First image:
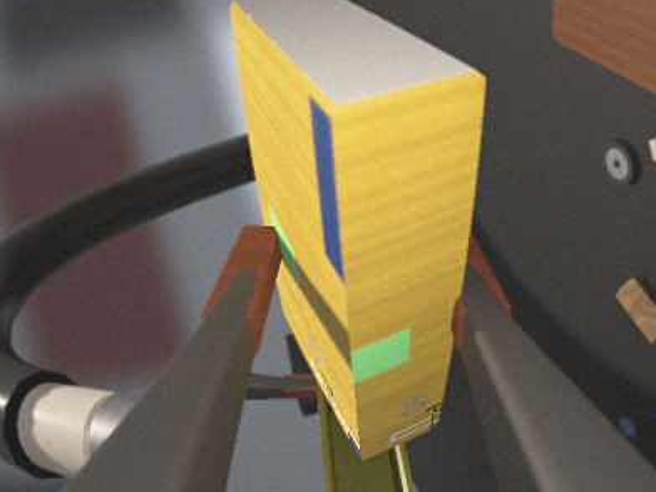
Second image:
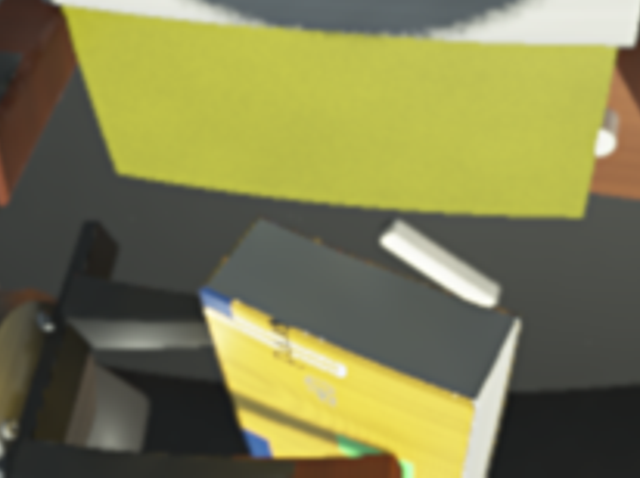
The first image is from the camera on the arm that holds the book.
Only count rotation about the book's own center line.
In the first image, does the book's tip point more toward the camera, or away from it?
Away
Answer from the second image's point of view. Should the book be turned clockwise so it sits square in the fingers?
No
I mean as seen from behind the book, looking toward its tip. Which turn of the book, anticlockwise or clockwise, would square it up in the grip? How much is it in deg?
Clockwise, 24°
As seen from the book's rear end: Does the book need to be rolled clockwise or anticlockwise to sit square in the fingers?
Clockwise
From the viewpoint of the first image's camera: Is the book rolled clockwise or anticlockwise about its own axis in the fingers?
Anticlockwise
